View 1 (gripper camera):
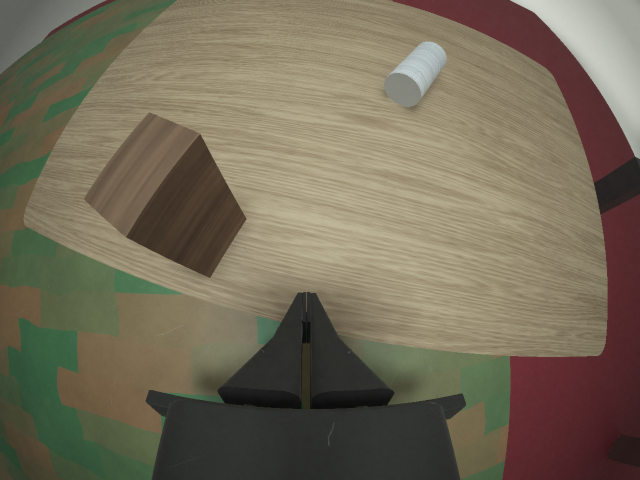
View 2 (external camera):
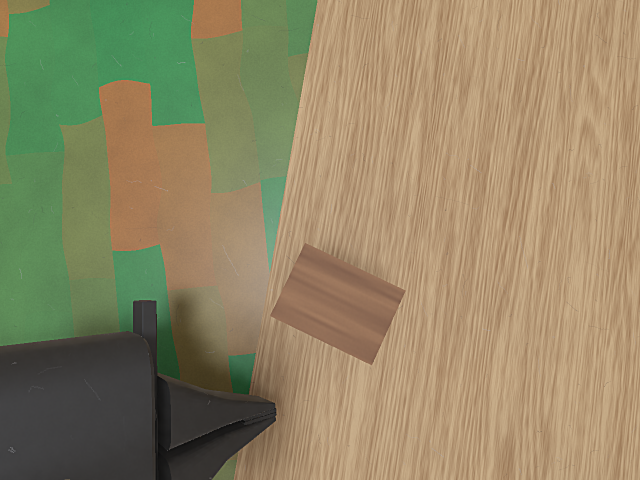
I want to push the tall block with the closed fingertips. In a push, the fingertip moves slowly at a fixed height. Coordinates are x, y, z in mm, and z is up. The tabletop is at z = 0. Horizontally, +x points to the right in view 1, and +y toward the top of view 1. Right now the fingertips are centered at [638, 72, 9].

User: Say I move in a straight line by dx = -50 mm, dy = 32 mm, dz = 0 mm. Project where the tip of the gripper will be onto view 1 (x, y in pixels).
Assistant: [215, 241]

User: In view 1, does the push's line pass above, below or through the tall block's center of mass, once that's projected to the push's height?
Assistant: Through it

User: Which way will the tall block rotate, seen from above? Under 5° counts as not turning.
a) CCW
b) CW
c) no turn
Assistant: c

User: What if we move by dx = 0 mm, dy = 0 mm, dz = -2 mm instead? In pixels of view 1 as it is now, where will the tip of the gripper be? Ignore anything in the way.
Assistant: [306, 304]

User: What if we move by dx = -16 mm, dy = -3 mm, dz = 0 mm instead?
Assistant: [273, 308]
